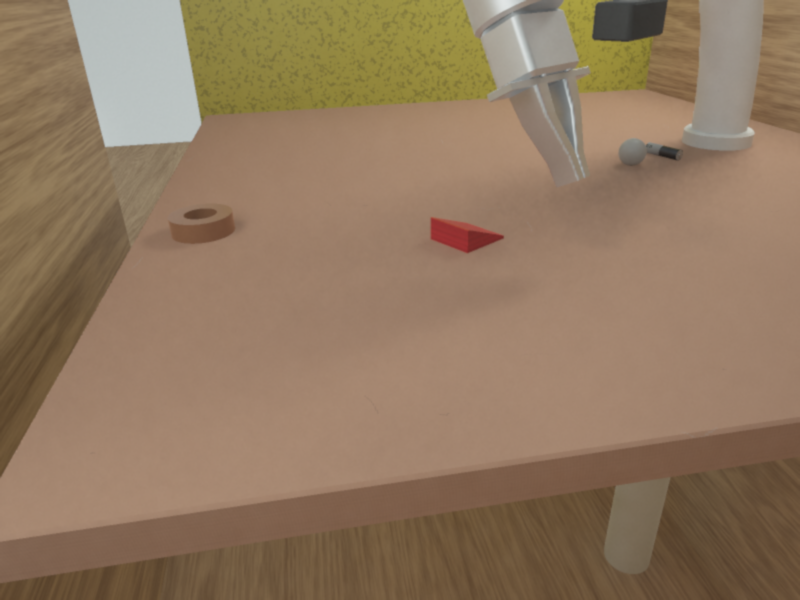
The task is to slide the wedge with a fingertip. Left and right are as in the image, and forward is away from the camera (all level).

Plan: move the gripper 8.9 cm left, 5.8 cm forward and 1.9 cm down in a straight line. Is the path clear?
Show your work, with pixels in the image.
Path of the gripper's tip: (573, 181) to (457, 185)
Height above the table: 6.7 cm to 4.8 cm
Nothing is in the way.
Answer: Yes
